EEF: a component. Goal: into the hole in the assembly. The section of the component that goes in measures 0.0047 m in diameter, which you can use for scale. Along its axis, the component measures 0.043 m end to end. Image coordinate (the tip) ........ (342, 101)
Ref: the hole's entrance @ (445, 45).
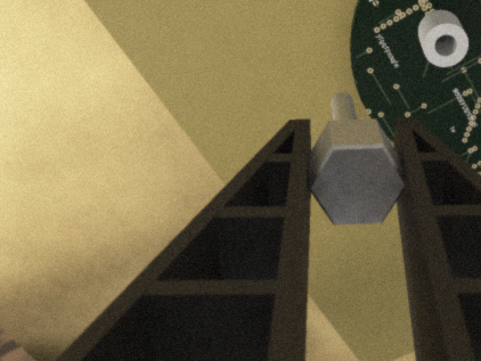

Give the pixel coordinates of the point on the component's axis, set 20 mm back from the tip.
(348, 135)
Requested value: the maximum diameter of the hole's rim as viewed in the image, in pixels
23
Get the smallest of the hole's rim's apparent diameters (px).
21
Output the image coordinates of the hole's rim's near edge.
(443, 35)
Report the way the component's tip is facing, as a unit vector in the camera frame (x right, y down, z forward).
[-0.04, -0.42, 0.91]
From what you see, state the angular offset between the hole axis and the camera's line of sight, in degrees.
20
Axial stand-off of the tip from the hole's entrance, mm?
30.8 mm
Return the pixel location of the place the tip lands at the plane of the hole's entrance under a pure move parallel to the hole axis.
(340, 54)
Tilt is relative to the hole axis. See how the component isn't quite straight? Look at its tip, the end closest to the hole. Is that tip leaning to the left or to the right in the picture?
Left
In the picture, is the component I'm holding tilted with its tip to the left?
Yes
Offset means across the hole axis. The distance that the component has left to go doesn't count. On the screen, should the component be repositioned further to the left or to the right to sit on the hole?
It should be repositioned further to the right.
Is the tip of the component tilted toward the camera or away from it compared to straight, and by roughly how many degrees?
Away from the camera, 3°
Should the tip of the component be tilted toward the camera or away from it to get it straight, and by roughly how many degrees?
Toward the camera, 3°
